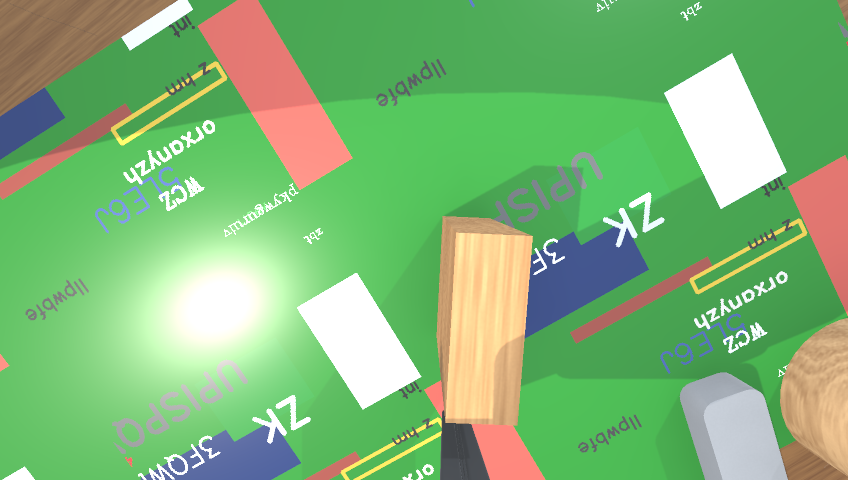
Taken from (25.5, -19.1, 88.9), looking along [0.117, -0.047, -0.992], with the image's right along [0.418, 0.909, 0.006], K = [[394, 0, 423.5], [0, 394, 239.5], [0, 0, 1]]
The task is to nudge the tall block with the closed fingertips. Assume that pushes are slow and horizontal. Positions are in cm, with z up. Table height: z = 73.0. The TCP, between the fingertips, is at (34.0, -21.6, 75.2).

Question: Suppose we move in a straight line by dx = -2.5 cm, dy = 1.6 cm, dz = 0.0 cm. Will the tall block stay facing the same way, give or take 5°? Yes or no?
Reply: Yes

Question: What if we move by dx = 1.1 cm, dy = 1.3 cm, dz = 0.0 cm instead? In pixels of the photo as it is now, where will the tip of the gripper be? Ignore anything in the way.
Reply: (497, 436)

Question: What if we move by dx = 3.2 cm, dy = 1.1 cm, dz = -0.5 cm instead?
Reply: (510, 475)
